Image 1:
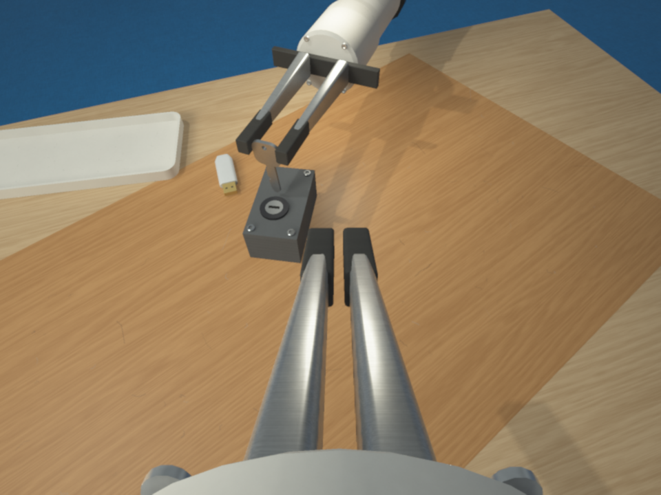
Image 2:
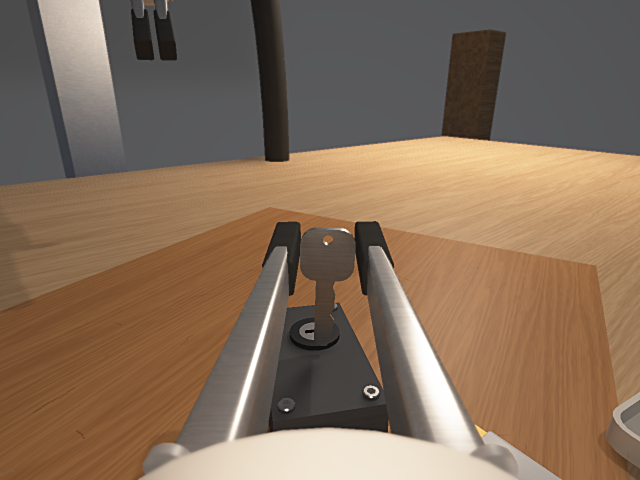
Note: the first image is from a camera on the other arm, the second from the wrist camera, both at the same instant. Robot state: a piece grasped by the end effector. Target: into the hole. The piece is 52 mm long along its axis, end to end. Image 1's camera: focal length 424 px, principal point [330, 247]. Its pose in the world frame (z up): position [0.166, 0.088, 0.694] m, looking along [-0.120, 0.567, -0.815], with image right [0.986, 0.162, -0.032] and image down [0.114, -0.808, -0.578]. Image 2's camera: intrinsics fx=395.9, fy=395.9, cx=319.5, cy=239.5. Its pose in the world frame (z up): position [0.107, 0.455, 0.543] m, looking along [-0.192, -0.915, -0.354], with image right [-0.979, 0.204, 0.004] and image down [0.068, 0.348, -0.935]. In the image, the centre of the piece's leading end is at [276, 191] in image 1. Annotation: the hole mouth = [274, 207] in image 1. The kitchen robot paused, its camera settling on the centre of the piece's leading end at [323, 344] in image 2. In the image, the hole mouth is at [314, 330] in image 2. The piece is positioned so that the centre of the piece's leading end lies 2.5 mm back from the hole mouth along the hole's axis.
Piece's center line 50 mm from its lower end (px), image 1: [264, 144]
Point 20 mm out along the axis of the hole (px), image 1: [270, 190]
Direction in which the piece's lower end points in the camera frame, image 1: [0.07, 0.56, 0.83]
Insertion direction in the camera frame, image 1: [0.03, 0.58, 0.82]
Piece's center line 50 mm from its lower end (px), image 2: [328, 234]
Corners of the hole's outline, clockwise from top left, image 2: [304, 330], [323, 328], [324, 331], [305, 333]
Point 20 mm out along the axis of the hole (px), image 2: [314, 292]
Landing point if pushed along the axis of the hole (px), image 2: [323, 349]
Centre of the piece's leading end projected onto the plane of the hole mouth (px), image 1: [277, 193]
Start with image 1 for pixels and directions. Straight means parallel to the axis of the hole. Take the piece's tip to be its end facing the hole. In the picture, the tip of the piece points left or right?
right
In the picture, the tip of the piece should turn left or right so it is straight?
left
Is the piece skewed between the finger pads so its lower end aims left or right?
Right
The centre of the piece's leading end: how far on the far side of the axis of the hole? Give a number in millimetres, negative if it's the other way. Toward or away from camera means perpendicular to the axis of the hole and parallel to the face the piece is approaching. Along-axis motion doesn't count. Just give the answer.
14
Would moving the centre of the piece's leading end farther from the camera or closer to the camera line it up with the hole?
Closer
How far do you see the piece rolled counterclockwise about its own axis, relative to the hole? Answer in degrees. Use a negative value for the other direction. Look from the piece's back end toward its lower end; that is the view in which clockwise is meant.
-13
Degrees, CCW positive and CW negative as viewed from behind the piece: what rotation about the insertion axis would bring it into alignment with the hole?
13°
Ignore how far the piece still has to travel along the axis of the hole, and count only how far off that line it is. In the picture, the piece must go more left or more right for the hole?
More left
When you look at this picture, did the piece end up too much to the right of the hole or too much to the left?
right
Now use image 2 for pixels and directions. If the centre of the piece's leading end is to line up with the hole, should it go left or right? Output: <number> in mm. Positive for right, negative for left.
-4
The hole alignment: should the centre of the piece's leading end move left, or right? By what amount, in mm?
Left, 4 mm
